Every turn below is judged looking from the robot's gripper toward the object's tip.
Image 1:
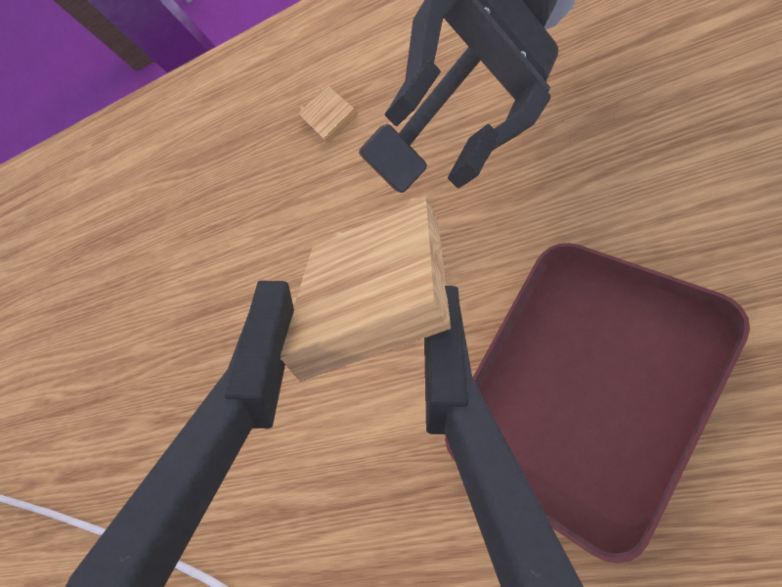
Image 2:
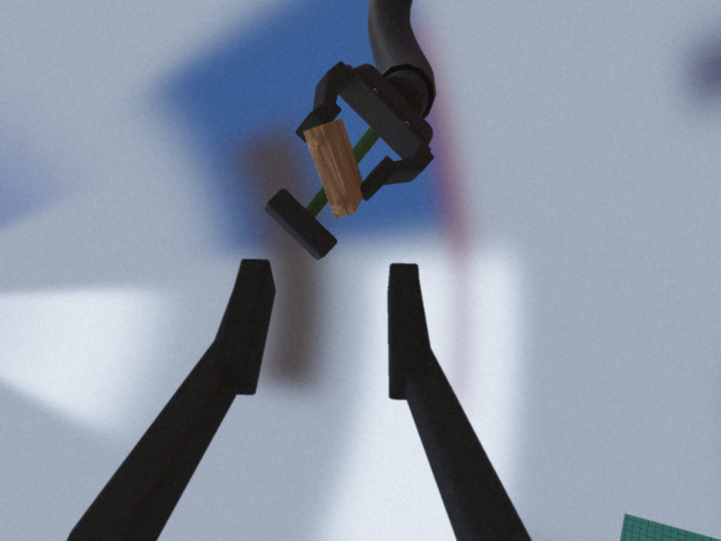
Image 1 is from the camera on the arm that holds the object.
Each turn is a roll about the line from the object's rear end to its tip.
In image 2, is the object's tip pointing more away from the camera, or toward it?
toward

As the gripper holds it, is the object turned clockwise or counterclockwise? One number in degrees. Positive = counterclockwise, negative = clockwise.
27.7
